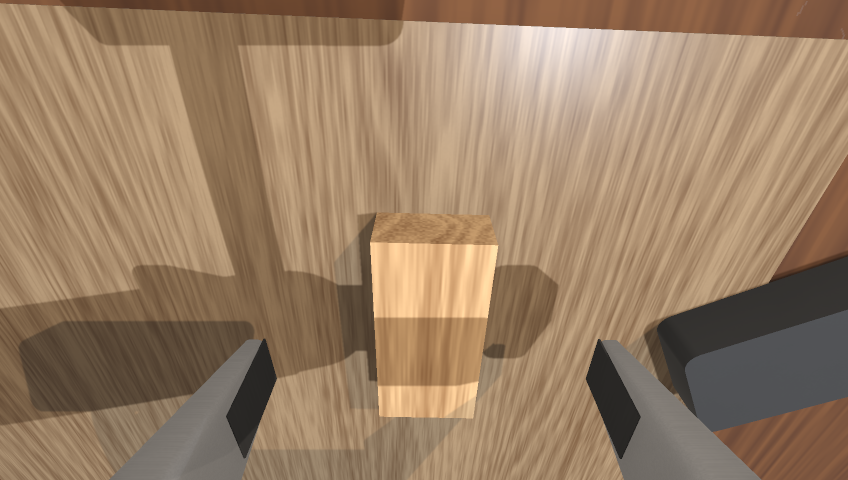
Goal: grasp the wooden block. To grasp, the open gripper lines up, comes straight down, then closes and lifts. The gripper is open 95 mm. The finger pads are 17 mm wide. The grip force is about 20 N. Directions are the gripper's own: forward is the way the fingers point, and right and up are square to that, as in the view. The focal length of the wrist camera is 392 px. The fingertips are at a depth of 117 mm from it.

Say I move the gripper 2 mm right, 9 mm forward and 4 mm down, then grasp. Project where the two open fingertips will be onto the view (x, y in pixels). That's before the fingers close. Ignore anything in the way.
[291, 346] and [585, 346]

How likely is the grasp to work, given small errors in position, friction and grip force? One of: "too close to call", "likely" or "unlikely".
too close to call

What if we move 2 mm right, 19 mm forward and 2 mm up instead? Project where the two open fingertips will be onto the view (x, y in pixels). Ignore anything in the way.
[295, 310] and [578, 310]
